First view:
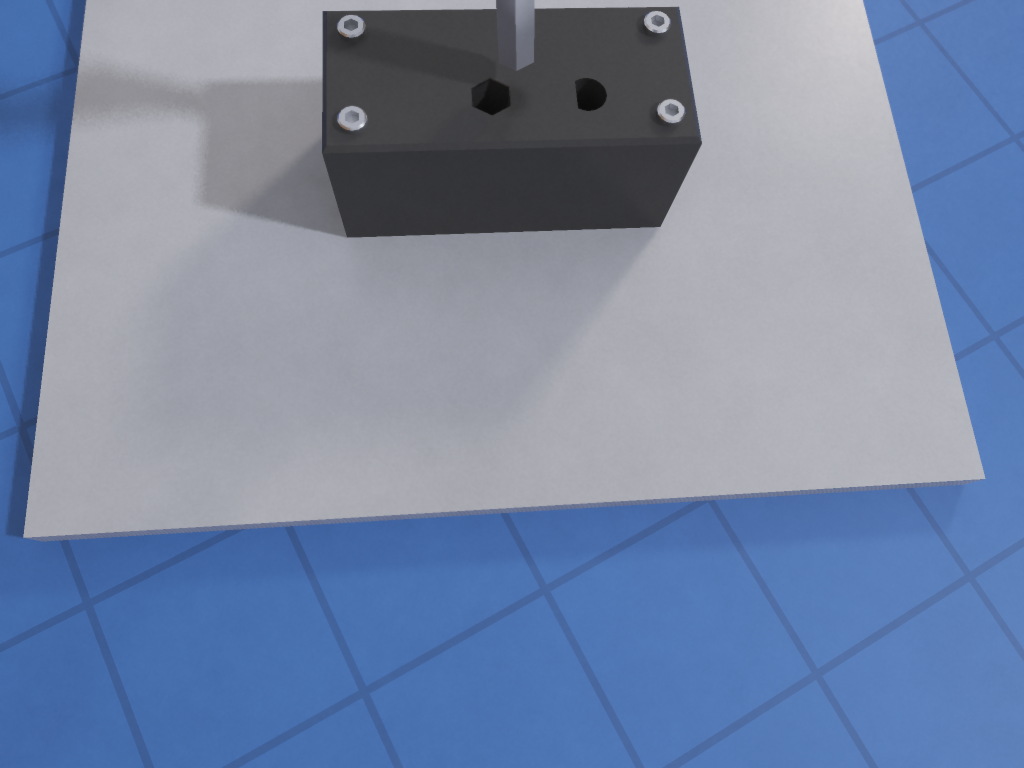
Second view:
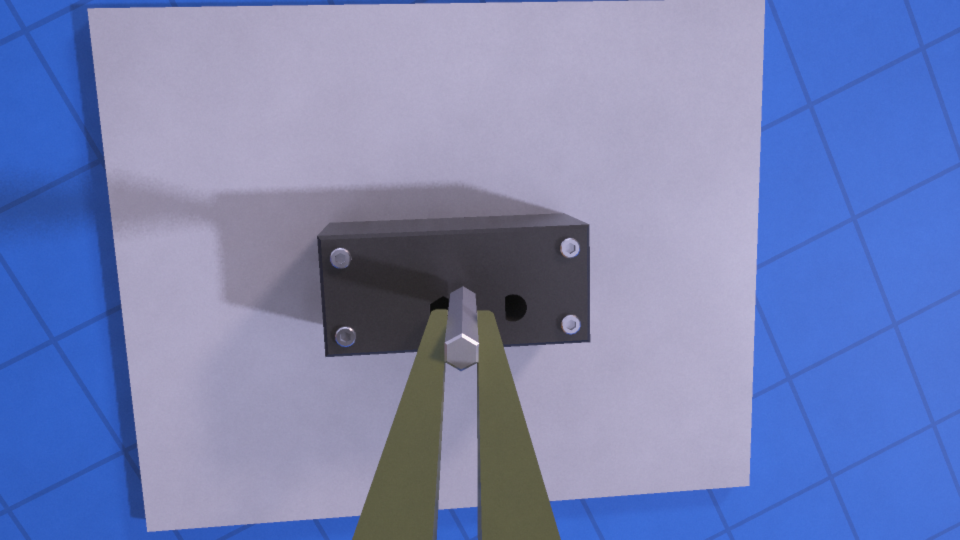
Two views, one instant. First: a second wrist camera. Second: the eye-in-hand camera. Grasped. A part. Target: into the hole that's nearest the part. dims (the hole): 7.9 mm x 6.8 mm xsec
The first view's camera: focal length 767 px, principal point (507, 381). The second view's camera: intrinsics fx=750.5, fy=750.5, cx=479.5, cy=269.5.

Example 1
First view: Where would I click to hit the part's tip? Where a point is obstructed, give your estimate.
(516, 56)
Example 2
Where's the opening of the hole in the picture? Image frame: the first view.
(490, 96)
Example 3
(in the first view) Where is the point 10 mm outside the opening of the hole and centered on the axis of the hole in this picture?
(493, 57)
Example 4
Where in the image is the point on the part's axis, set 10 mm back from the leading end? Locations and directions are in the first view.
(515, 12)
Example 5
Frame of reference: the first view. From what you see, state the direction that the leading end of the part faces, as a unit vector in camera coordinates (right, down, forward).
[0.02, 0.32, 0.95]
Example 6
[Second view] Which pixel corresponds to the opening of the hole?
(443, 311)
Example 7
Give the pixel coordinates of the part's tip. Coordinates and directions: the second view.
(462, 300)
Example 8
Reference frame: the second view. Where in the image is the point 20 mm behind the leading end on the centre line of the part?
(462, 317)
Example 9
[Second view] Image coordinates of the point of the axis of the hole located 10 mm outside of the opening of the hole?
(445, 320)
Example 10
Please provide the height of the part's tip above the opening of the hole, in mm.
5.6
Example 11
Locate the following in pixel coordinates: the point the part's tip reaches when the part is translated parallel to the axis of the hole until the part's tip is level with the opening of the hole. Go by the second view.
(461, 295)
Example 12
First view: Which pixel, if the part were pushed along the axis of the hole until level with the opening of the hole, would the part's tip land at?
(514, 77)
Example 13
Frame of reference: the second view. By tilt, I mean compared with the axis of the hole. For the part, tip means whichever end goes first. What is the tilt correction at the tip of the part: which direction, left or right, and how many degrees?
Left, 5°
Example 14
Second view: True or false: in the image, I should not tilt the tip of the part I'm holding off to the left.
False
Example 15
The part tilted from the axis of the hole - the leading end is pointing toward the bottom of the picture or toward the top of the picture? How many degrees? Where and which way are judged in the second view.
1° down
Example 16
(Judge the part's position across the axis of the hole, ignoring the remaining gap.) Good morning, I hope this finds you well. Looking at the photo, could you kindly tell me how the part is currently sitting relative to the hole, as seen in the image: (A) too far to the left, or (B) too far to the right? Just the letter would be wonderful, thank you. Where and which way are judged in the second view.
B
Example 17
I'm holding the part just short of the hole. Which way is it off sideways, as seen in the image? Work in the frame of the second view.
Right.
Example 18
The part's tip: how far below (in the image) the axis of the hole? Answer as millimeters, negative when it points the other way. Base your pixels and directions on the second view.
-4.0
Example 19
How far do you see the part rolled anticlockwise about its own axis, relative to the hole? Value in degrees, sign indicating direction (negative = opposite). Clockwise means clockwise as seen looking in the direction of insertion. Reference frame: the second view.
-3
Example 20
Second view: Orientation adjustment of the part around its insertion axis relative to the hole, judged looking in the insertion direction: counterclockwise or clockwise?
counterclockwise
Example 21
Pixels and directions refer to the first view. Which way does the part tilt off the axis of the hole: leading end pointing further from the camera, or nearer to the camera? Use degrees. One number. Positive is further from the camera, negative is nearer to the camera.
-1
